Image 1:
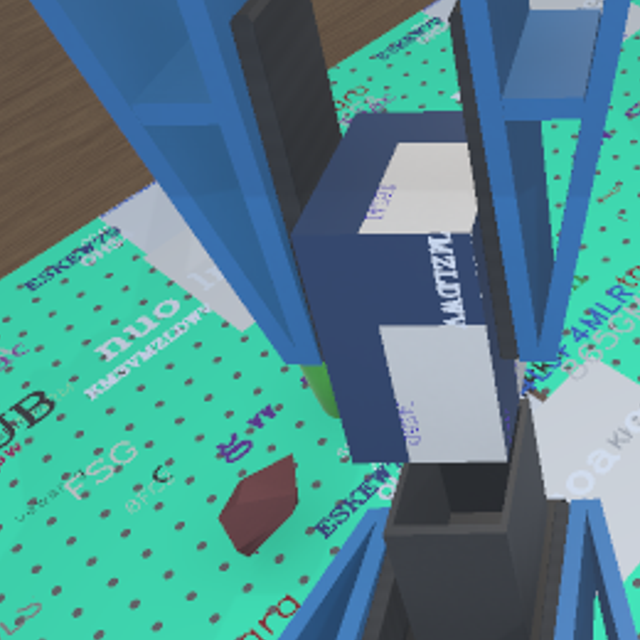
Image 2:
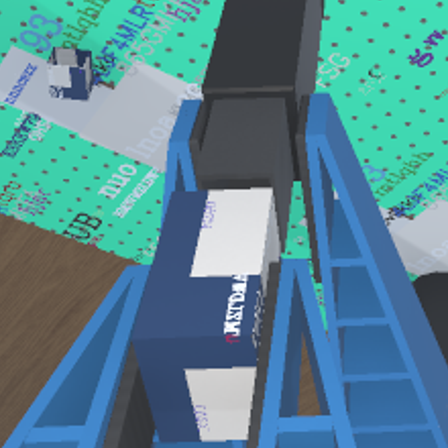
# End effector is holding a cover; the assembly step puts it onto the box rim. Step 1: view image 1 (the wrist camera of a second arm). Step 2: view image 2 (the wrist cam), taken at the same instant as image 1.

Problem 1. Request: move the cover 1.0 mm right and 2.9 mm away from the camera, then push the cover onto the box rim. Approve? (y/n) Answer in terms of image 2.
No. Tilt the cover's rear end 2° away from the camera, pivoting on its leading end. Then make that move, and slide it straight on.

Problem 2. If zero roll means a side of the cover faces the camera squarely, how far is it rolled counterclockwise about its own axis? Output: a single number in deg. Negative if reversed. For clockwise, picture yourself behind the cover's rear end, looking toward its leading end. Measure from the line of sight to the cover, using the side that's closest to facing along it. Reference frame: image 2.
14

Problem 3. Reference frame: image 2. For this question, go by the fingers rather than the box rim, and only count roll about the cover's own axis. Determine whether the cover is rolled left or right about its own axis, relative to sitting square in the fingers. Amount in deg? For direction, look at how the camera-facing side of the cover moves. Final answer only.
0°
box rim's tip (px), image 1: (460, 462)
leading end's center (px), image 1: (450, 389)
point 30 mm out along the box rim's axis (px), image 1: (411, 252)
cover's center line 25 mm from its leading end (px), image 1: (414, 199)
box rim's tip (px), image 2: (241, 215)
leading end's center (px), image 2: (231, 240)
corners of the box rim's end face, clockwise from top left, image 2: (195, 175), (273, 172), (284, 253), (211, 255)
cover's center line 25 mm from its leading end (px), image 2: (208, 368)
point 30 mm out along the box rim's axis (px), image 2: (215, 365)
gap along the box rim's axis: 8.5 mm
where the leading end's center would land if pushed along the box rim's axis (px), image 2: (237, 203)
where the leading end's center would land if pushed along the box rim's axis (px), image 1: (462, 442)

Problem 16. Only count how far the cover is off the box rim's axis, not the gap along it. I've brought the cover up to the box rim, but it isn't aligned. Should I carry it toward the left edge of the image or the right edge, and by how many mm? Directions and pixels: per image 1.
The left edge, 0.8 mm

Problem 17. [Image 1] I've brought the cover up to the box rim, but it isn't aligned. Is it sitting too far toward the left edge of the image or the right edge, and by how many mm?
The right edge, 0.8 mm
